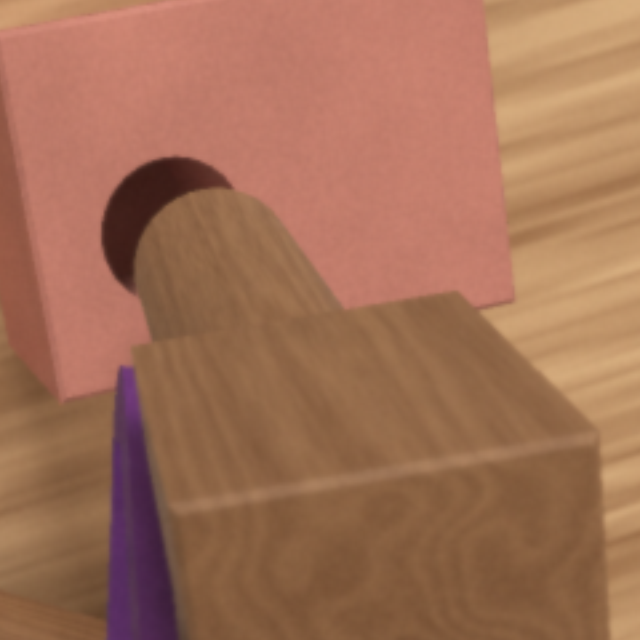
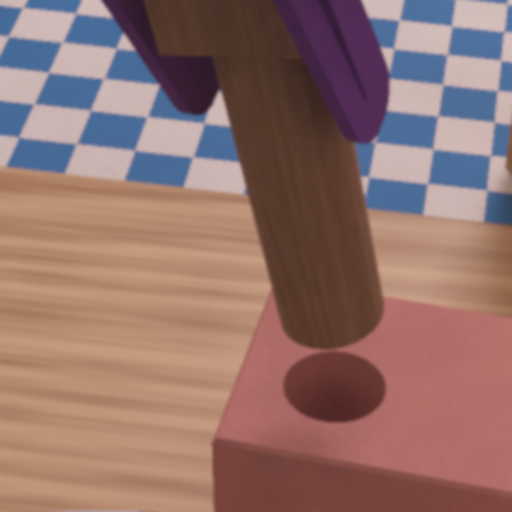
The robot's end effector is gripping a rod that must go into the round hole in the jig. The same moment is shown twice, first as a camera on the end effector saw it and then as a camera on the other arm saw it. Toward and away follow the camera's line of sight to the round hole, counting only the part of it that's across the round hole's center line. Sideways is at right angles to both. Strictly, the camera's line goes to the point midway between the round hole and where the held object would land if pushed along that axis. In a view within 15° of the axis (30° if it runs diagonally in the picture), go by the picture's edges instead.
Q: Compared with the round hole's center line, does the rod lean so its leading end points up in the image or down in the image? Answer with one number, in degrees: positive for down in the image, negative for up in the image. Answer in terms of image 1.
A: -10
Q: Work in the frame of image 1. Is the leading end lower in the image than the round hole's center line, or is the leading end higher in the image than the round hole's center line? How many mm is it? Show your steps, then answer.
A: Leading end at (212,263), round hole at (174,232)
Gap along the axis ≈ 17.7 mm
Pushed straight in, it lands at (173,246)
Its miss has a component of 13.2 px down in the image
Scale that way ≈ 8.0 px/mm
Offset = 13.2 / 8.0 = 1.6 mm
Answer: 1.6 mm lower
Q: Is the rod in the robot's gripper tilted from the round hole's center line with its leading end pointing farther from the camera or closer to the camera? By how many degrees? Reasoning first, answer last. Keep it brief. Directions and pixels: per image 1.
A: Leading end at (212,263)
50 mm back along its center line: (281,407)
If it were straight, that would be at (373,334)
The difference has a component of 49.8 px closer to the camera
At about 10.87 px/mm, that's 49.8 / 10.87 = 4.6 mm
Its tail end leans asin(4.6 / 50) = 5° that way, so its leading end points farther from the camera
Answer: 5° farther
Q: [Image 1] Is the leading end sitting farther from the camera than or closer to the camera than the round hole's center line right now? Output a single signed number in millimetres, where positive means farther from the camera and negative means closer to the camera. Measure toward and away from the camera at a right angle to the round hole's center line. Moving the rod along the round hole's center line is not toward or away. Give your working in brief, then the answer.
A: Image 1: leading end at (212,263), round hole at (174,232)
Image 2: leading end at (334,319), round hole at (334,386)
Let g be the gap along the axis, d the offset away from image 1's camera, and s the offset downward in image 1
s ≈ 1.6 mm
In image 1 it looks 5.4 mm out along the axis: 0.27 g + 0.96 d - 0.01 s = 5.4
In image 2 it looks 11.6 mm out along the axis: 0.72 g - 0.48 d - 0.5 s = 11.6
Solving: g = 17.7 mm, d = 0.7 mm
Answer: 0.7
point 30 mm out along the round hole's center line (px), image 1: (244,260)
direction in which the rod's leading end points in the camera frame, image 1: [-0.06, -0.35, 0.94]
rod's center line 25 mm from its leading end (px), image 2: (310,210)
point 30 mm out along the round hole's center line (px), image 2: (340,258)
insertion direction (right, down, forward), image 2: [-0.06, 0.68, 0.73]
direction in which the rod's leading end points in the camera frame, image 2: [0.13, 0.63, 0.76]
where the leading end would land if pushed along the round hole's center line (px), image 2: (330,392)
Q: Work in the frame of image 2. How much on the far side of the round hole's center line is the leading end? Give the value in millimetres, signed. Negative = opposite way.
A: -1.6
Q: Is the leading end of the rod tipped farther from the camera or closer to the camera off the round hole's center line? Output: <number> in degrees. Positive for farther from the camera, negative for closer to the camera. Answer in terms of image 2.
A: 4
